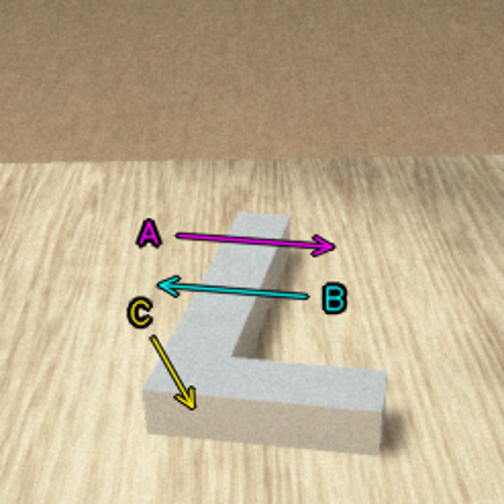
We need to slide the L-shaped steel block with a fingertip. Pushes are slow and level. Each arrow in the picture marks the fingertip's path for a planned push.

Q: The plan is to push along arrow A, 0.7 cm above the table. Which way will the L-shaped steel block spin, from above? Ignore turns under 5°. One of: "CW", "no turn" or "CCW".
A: CW
